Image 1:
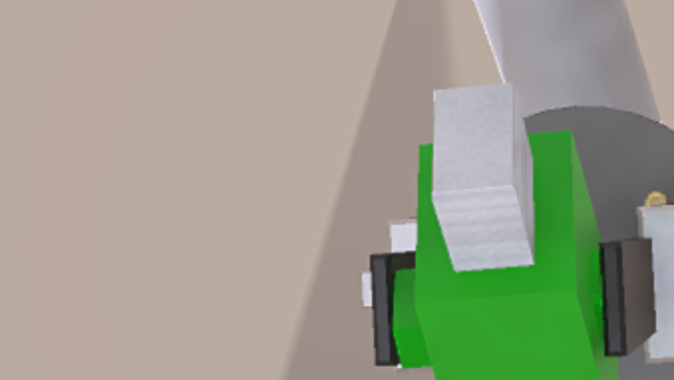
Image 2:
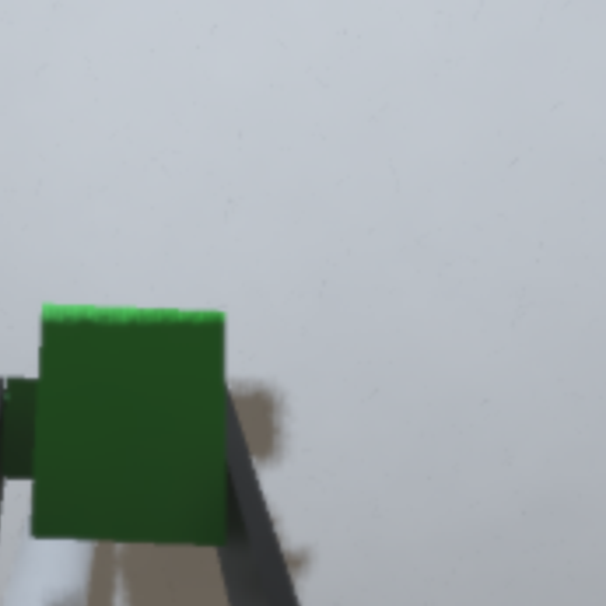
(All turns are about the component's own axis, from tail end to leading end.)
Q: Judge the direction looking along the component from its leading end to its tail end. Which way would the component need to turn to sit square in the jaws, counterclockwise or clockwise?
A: clockwise
